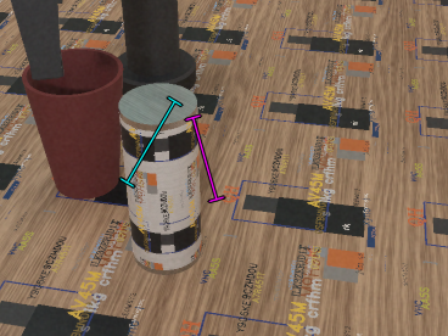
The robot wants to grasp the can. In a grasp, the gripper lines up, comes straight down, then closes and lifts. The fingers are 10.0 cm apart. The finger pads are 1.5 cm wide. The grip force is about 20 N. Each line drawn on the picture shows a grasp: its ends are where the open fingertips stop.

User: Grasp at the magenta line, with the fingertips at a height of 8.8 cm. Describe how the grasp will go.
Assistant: It slips out as the fingers close.
